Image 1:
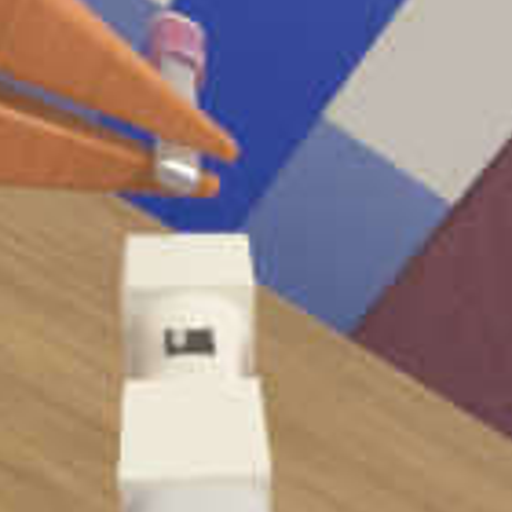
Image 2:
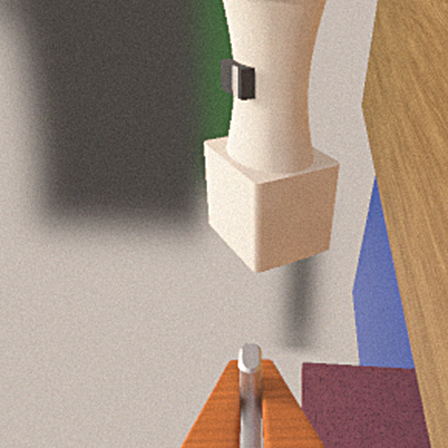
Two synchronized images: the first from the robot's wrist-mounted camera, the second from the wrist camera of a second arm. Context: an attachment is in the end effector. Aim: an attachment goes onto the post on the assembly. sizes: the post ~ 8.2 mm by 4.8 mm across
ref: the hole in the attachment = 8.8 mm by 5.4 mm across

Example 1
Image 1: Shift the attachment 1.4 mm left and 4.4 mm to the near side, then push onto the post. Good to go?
No. Roll the attachment 28° clockwise, as seen from its rear end. Then make that move, and guide it straight on.
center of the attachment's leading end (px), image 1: x=187, y=277
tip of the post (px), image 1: x=176, y=179
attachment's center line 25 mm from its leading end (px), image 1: x=190, y=371
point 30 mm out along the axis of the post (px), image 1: x=177, y=260
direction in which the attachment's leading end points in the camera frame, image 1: [-0.07, -0.52, 0.85]
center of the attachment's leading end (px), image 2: x=267, y=236
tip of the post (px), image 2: x=250, y=355
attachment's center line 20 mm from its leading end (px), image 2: x=269, y=121
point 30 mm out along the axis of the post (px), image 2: x=248, y=232
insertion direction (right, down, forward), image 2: [-0.01, 0.79, 0.62]
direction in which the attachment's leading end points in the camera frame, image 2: [-0.01, 0.79, 0.61]
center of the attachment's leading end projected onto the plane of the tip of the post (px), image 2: x=265, y=343
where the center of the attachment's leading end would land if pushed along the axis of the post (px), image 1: x=185, y=202
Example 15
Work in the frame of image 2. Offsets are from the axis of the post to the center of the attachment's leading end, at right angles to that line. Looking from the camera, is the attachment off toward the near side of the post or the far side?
Far side
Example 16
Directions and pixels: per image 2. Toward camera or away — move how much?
3.3 mm toward the camera.
